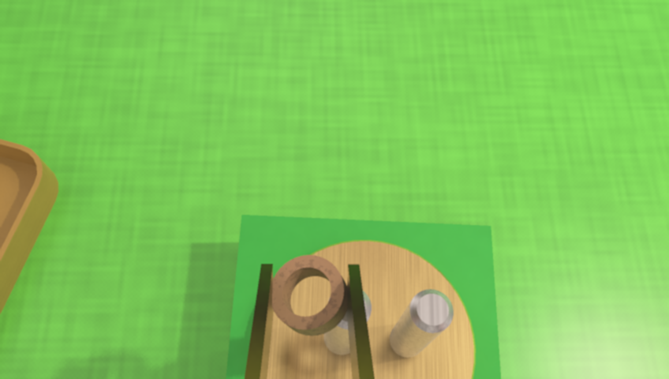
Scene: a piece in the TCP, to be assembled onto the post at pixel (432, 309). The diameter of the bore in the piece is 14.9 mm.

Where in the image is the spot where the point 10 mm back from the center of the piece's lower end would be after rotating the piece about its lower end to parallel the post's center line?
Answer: (314, 291)
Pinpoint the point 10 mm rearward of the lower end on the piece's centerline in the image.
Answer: (306, 291)
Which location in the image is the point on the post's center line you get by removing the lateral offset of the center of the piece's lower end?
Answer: (435, 306)
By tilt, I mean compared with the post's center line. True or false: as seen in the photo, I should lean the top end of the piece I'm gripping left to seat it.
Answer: False
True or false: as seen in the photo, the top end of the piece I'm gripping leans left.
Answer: True
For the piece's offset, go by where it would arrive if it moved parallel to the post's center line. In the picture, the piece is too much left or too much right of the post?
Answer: Too much left
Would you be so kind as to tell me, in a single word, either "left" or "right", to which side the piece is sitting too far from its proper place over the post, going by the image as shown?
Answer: left
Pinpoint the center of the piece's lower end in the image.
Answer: (313, 299)
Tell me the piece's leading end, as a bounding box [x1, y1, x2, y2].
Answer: [278, 264, 349, 335]
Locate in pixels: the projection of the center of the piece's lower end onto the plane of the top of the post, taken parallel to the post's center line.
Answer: (313, 302)
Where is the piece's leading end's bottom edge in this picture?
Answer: (313, 335)
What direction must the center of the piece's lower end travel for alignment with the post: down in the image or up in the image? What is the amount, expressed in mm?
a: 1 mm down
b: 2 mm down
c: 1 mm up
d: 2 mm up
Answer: b
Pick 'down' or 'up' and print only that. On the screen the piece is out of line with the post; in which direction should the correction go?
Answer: down
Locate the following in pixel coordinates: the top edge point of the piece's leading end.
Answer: (314, 264)
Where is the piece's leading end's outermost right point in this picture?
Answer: (349, 297)
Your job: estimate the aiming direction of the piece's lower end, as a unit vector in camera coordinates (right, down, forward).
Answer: [0.18, 0.39, 0.90]
